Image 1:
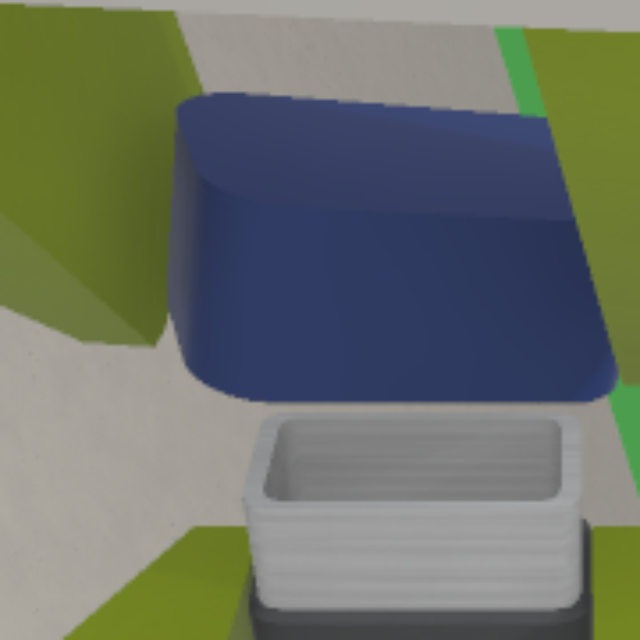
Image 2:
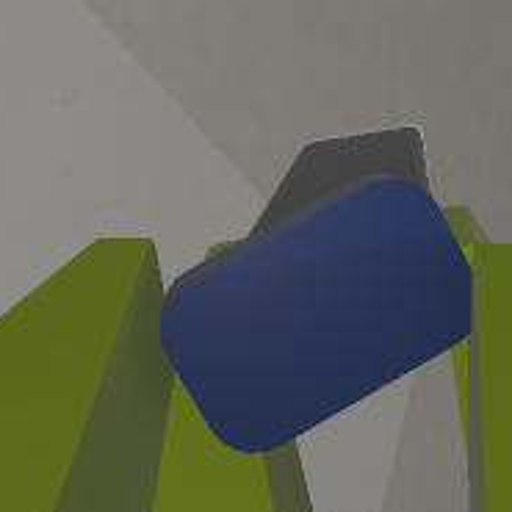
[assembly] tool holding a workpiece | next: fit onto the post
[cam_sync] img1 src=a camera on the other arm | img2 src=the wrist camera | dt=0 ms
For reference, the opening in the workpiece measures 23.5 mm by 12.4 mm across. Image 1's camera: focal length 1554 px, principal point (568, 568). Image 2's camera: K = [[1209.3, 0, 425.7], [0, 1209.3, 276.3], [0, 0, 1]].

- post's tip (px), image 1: (416, 457)
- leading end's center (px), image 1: (394, 339)
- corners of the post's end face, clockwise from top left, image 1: (263, 412), (580, 412), (581, 507), (237, 507)
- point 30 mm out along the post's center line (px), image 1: (381, 9)
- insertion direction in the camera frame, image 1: [0.00, 0.77, 0.64]
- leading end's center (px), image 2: (311, 297)
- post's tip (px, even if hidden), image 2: (332, 309)
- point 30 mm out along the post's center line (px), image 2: (312, 402)
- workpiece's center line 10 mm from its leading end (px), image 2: (321, 312)
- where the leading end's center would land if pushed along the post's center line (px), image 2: (316, 280)
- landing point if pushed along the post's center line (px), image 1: (402, 428)
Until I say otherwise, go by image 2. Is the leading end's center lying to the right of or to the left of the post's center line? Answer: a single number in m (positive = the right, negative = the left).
-0.0025
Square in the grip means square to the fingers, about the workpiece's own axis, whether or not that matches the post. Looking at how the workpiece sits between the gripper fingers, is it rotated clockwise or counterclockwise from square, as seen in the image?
Counterclockwise
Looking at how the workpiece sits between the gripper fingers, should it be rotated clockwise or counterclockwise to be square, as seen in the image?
Clockwise
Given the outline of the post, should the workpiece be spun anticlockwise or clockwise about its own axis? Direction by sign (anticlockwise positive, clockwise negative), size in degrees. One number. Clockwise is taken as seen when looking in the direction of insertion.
-19
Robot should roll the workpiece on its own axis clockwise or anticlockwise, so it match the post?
clockwise
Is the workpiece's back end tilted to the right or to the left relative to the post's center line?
right
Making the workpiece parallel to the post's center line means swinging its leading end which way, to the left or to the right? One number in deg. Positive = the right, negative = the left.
8
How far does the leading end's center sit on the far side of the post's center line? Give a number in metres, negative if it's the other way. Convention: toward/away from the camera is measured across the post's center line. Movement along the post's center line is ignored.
-0.0027
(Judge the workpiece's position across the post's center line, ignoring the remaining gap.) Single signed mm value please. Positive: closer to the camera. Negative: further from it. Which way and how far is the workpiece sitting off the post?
2.7
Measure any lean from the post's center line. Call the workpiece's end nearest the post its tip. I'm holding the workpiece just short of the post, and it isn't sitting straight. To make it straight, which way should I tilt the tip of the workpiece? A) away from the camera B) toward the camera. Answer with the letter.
B
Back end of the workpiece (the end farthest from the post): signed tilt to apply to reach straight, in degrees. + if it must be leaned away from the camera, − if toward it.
9°
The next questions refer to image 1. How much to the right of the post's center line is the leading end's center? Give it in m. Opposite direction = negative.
-0.0008
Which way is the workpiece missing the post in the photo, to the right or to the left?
It's missing it to the left.
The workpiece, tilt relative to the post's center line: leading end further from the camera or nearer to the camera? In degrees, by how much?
4 degrees nearer
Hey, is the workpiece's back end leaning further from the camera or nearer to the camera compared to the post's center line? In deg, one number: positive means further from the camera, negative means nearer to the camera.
4
